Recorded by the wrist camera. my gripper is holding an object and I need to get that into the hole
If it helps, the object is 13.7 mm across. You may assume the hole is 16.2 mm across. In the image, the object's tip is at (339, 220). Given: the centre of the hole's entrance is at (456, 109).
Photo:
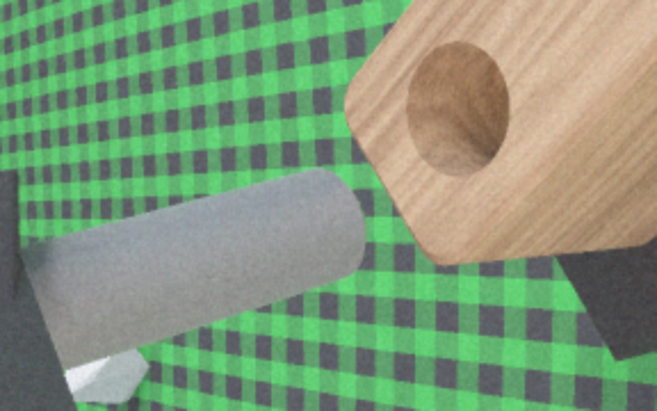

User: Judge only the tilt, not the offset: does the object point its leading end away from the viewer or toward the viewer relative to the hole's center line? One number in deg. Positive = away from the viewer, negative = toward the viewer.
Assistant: -5
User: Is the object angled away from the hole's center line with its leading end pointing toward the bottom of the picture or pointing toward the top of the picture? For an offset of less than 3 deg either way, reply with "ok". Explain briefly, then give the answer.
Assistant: Leading end at (339, 220)
30 mm back along its center line: (129, 283)
If it were straight, that would be at (138, 230)
The difference has a component of 55.2 px toward the bottom of the picture
At about 9.4 px/mm, that's 55.2 / 9.4 = 5.9 mm
Its tail end leans asin(5.9 / 30) = 11° that way, so its leading end points toward the top of the picture
=> up
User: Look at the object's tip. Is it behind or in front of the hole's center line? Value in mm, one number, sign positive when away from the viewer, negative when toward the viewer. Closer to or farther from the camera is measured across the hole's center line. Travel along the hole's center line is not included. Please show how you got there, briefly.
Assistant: Leading end at (339, 220), hole at (456, 109)
Gap along the axis ≈ 9.6 mm
Pushed straight in, it lands at (391, 217)
Its miss has a component of 65.5 px away from the viewer
Scale that way ≈ 6.07 px/mm
Offset = 65.5 / 6.07 = 10.8 mm
=> +10.8
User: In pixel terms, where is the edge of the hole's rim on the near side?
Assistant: (510, 107)
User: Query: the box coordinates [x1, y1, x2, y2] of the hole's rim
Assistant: [406, 42, 509, 177]
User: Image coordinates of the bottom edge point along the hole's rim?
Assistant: (457, 177)
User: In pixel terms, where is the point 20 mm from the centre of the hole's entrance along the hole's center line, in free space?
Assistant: (342, 102)
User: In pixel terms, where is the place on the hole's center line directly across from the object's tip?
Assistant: (404, 106)
